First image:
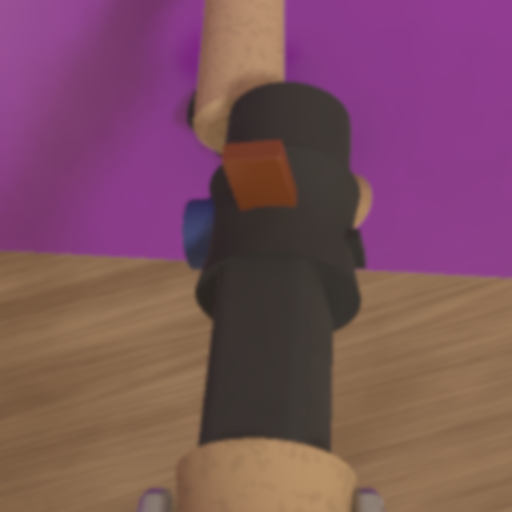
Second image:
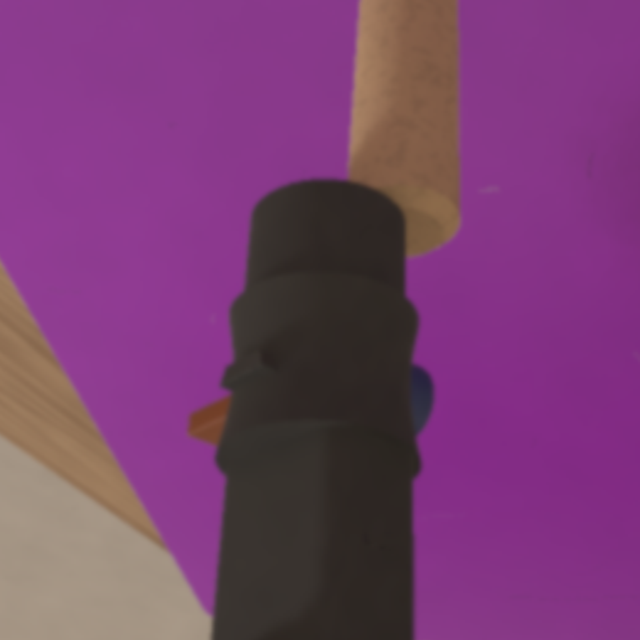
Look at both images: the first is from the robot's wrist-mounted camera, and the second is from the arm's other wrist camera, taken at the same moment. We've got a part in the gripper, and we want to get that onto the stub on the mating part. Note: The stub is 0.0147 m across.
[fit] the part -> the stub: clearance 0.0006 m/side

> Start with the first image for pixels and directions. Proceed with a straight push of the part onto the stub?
Not yet. Swing the part's back end 3° to the right, pivoting on its leading end. Shift the part 8.2 mm to the left and 5.7 mm away from the viewer. Then guide it straight on.

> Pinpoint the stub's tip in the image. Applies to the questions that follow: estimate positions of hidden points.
(238, 136)

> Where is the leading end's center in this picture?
(289, 121)

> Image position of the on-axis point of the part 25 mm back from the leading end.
(280, 259)

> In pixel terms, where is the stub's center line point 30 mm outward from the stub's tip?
(230, 303)

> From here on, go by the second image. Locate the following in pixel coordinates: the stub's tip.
(402, 233)

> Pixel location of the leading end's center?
(328, 222)

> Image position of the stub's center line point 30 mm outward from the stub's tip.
(395, 455)

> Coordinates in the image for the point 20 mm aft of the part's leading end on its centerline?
(322, 369)

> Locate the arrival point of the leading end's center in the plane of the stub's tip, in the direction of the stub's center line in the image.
(329, 212)

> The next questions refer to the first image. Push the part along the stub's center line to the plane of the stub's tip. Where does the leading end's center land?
(289, 114)

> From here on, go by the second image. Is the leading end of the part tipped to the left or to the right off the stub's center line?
left

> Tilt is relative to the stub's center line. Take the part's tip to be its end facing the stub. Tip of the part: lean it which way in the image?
Right
